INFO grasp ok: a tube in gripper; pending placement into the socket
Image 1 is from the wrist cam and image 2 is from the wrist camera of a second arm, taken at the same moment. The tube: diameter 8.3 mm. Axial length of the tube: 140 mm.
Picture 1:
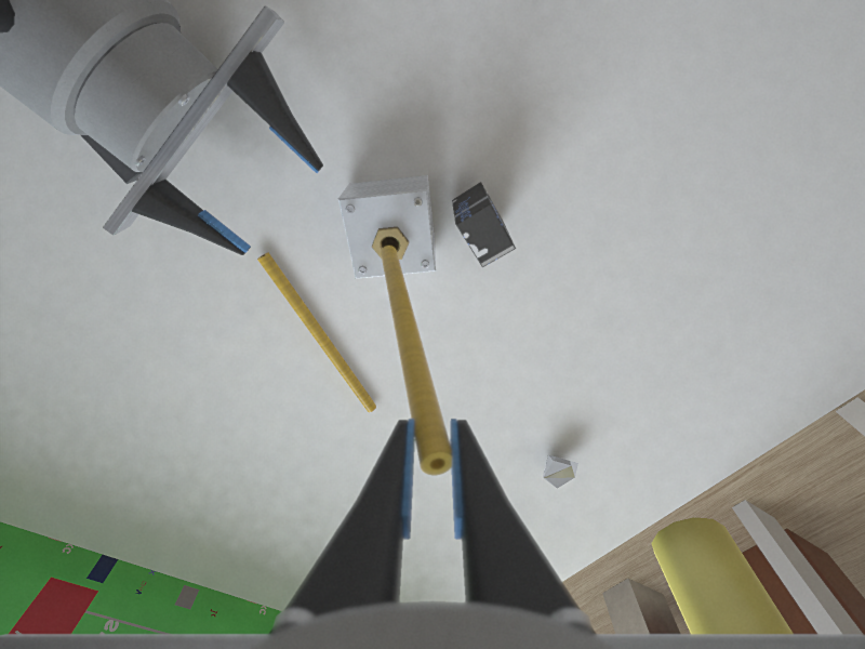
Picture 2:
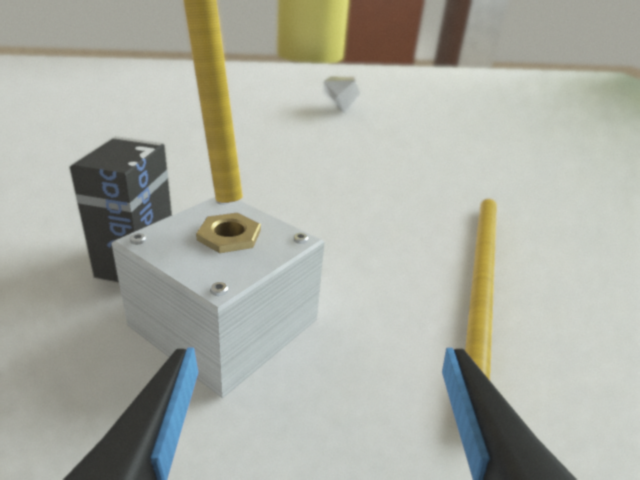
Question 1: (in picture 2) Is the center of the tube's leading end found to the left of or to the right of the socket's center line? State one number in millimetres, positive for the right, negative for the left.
0
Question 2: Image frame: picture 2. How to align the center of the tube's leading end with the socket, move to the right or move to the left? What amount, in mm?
0 mm
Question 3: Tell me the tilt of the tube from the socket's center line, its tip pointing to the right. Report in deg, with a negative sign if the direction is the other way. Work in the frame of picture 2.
6
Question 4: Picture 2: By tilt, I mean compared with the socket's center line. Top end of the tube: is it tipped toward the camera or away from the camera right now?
away
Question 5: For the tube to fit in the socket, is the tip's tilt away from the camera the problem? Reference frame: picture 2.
No
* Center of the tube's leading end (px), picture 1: (388, 253)
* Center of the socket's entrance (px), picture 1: (390, 245)
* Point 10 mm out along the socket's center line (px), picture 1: (388, 252)
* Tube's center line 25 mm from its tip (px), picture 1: (393, 272)
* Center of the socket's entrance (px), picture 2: (229, 227)
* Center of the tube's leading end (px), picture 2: (229, 197)
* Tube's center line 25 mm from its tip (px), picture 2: (216, 114)
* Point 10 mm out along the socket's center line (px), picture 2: (228, 199)
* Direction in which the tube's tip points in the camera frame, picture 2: [0.05, 0.89, 0.45]
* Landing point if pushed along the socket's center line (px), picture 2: (230, 226)
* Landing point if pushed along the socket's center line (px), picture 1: (390, 246)
